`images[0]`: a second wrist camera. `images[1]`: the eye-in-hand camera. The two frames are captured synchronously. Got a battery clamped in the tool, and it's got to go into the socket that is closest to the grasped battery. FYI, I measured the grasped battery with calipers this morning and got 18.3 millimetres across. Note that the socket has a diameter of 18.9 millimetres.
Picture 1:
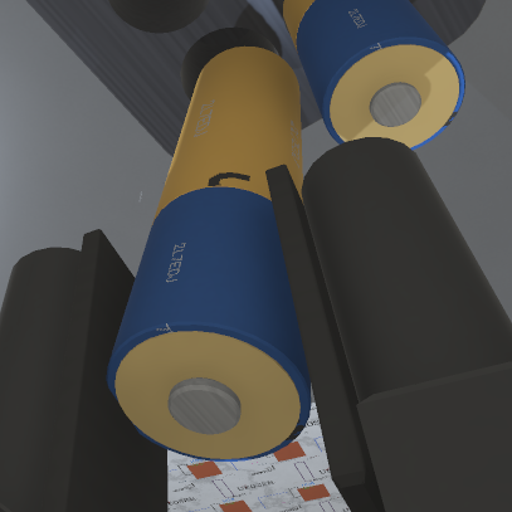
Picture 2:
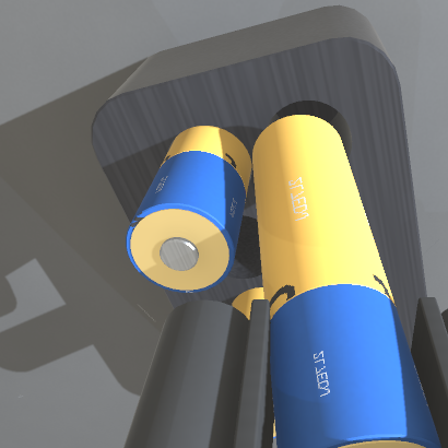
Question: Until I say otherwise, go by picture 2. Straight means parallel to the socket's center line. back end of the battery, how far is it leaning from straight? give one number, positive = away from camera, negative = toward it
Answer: +9°
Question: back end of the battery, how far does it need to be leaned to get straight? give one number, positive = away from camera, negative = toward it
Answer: -9°
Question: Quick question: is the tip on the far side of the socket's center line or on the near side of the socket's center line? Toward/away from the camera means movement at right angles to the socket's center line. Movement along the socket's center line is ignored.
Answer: Near side
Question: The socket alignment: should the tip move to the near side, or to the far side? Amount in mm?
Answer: Far side, 0.8 mm
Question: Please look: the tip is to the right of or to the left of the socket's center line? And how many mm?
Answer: Left, 2.0 mm
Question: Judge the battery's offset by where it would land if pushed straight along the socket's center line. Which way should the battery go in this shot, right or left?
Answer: It should go right.
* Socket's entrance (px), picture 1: (230, 73)
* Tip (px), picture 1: (246, 94)
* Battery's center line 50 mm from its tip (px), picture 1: (220, 285)
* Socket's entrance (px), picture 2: (307, 144)
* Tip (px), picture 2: (297, 155)
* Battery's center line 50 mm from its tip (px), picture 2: (340, 364)
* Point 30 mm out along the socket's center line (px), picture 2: (309, 216)
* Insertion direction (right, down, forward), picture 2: [0.02, -0.59, 0.81]
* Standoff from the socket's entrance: 7.7 mm
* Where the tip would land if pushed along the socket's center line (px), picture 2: (298, 140)
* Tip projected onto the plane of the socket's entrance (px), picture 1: (242, 73)
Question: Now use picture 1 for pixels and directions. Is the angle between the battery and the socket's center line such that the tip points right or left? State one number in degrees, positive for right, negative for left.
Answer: 8
